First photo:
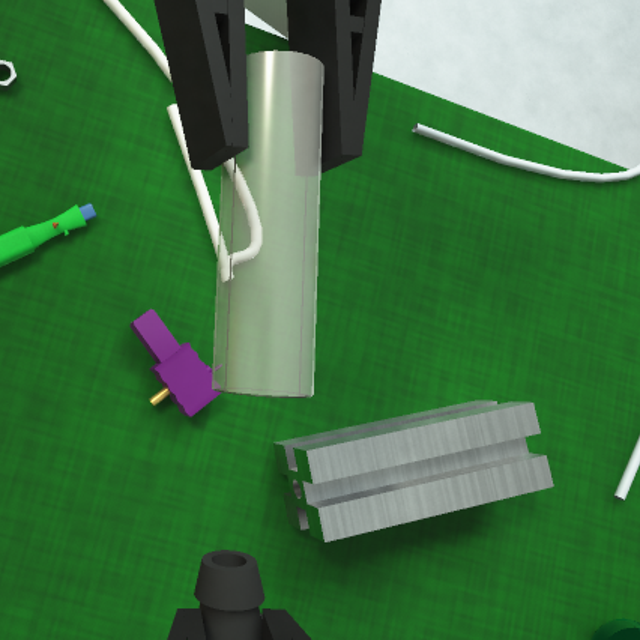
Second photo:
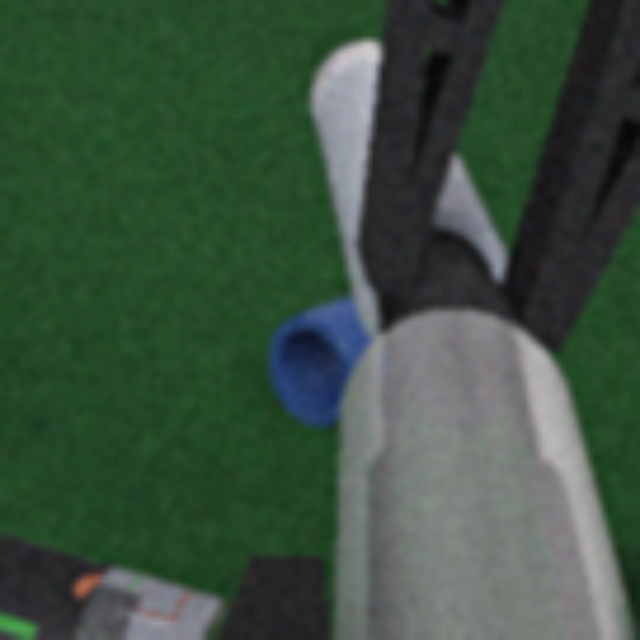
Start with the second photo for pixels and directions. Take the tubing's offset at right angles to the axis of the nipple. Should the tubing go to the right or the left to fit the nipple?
It should go to the right.
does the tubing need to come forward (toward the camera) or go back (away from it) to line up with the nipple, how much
back, 5.9 mm
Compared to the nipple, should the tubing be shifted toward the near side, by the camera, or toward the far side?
Toward the far side, 5.9 mm.
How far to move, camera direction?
5.9 mm away from the camera.
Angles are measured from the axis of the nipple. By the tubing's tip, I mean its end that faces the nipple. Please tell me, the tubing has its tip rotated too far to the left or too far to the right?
Too far to the right.
